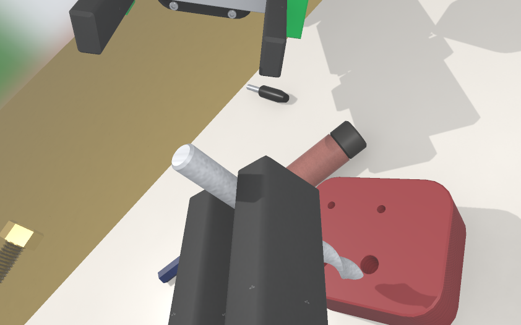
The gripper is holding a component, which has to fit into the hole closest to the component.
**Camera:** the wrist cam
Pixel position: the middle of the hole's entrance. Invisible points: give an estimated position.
x=369, y=264
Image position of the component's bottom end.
x=354, y=275
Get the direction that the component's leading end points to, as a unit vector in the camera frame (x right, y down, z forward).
[0.56, 0.53, 0.64]
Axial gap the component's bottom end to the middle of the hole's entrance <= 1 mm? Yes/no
No
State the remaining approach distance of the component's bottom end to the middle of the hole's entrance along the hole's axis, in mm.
8.7 mm
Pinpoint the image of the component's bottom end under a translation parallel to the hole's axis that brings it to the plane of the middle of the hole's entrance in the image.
x=363, y=283
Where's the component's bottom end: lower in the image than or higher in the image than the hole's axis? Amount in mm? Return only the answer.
6.5 mm lower
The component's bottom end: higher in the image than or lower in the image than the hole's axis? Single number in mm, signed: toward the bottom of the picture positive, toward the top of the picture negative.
6.5
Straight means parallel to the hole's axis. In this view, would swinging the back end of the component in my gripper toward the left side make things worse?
Yes
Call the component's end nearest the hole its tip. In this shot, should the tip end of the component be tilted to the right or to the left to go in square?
It should be tilted to the left.
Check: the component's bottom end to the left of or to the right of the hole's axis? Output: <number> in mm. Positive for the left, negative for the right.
3.0
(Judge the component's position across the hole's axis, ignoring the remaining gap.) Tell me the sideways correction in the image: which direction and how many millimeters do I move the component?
Right, 3.0 mm
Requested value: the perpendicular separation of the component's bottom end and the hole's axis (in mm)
7.2
